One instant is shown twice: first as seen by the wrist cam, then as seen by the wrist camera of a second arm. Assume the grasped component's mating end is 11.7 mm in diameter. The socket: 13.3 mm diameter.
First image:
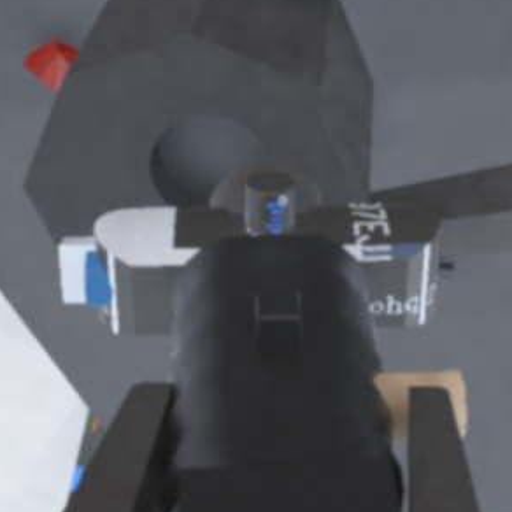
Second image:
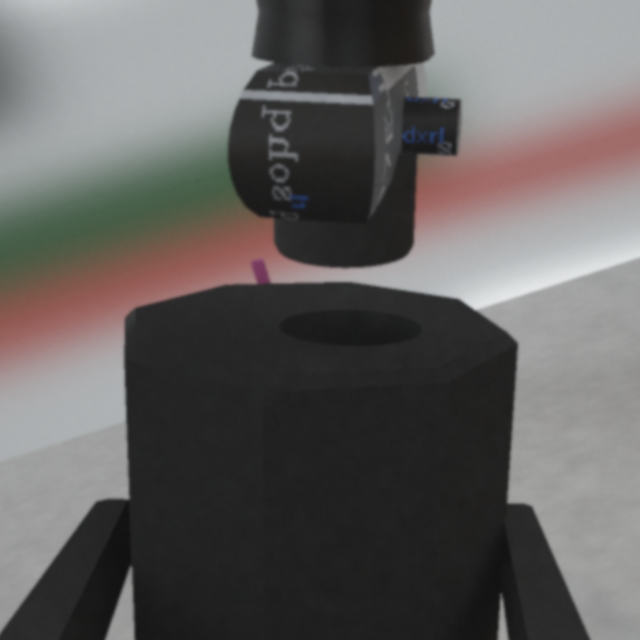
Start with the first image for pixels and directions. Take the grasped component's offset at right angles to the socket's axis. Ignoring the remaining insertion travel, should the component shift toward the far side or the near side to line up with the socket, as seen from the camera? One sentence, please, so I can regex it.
It should shift toward the far side.

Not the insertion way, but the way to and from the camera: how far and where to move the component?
1.8 mm farther from the camera

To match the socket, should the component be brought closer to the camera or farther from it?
Farther

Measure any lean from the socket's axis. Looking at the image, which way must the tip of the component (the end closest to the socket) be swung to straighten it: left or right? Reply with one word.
right

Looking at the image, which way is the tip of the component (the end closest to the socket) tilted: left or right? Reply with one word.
left

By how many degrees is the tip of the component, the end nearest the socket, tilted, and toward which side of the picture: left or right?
6.7° to the left

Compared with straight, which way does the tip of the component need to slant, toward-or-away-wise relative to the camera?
Toward the camera

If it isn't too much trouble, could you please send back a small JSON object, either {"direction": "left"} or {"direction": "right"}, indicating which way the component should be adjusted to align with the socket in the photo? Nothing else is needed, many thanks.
{"direction": "left"}

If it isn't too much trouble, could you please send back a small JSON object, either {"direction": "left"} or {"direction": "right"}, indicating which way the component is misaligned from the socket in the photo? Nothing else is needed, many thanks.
{"direction": "right"}
